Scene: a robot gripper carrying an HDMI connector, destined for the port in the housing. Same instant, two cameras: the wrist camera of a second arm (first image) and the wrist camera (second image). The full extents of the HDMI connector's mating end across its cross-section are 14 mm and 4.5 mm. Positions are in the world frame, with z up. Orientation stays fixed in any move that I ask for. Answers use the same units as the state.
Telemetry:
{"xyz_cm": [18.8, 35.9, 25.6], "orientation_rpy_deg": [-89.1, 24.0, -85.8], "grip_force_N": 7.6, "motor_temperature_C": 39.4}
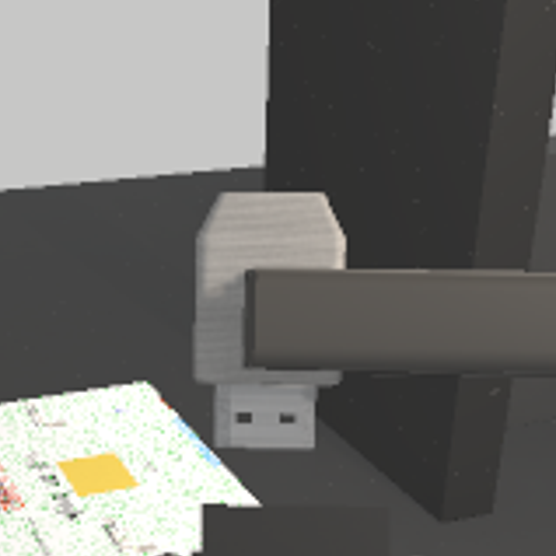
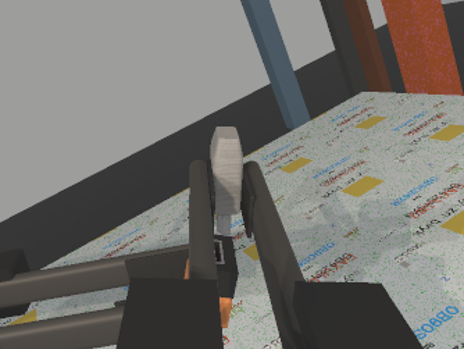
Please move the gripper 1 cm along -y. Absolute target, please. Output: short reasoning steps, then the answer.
Now at [18.8, 35.9, 25.6]
Move by [0.0, -1.0, 0.0]
x: 18.8 + 0.0 = 18.8
y: 35.9 - 1.0 = 34.9
z: 25.6 + 0.0 = 25.6
Answer: [18.8, 34.9, 25.6]
